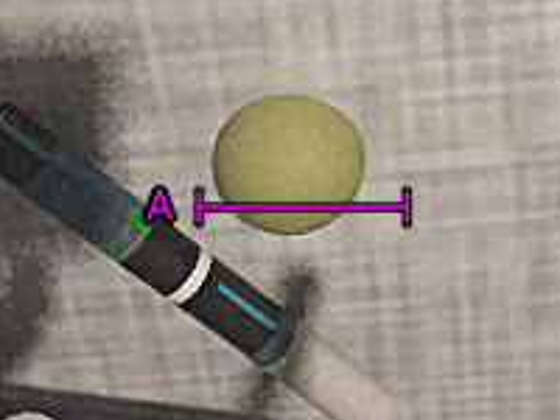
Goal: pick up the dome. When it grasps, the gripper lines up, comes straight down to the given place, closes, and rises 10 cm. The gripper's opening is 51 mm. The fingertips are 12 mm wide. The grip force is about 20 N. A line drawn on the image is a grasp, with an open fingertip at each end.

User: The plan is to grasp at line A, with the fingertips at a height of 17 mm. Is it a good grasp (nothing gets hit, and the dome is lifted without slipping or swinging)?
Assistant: No.
